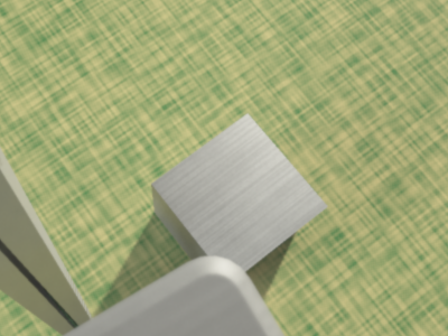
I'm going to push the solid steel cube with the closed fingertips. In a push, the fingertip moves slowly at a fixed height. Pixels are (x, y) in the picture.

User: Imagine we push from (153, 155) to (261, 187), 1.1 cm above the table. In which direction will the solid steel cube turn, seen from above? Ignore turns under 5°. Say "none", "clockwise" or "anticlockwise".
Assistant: clockwise
